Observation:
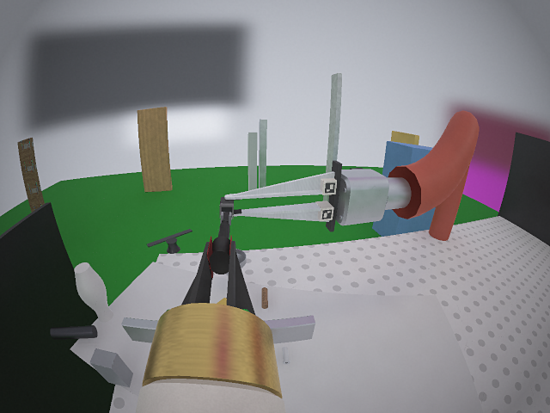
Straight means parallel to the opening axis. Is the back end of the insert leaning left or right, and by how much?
Left, 2°
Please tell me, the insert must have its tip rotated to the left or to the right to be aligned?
To the left.
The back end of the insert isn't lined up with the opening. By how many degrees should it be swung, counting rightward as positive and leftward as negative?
+2°
